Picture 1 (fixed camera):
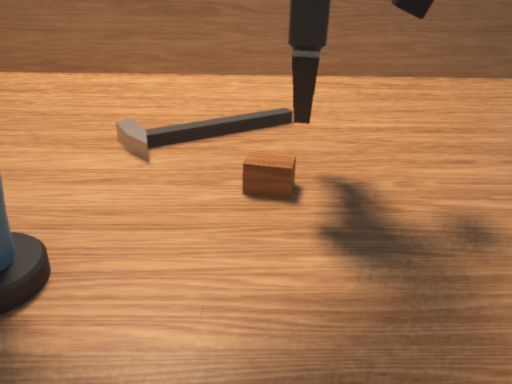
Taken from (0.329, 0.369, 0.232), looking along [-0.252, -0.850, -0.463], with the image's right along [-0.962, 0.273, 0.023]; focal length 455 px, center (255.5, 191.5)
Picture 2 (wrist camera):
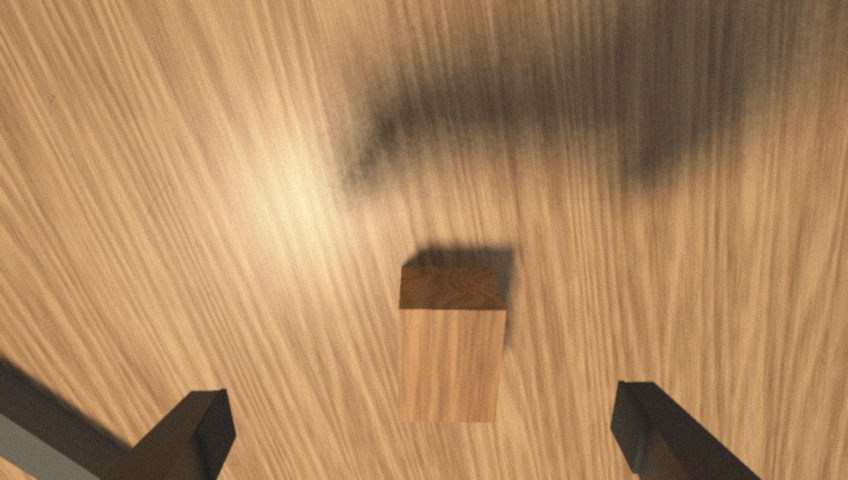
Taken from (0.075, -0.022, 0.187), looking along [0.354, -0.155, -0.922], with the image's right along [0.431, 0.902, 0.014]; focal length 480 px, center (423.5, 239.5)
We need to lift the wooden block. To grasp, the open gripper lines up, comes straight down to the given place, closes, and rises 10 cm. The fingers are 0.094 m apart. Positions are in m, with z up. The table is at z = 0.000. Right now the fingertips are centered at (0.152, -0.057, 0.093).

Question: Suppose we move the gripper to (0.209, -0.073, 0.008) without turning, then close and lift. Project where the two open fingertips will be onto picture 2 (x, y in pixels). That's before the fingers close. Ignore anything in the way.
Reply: (341, 377) and (546, 373)

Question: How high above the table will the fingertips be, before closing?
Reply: 0.008 m

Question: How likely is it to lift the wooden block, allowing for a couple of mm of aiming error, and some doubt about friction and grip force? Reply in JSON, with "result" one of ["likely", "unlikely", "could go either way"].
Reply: {"result": "likely"}

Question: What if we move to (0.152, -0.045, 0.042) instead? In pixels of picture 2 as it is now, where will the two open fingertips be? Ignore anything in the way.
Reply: (315, 292) and (591, 286)

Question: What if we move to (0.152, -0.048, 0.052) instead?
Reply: (301, 310) and (592, 305)

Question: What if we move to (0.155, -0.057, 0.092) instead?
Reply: (242, 417) and (615, 410)

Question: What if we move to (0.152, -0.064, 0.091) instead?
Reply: (213, 414) and (584, 406)

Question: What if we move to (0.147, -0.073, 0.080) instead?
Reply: (190, 386) and (534, 379)

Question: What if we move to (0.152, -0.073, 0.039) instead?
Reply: (248, 318) and (513, 313)

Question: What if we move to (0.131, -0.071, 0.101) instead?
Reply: (112, 392) and (539, 383)
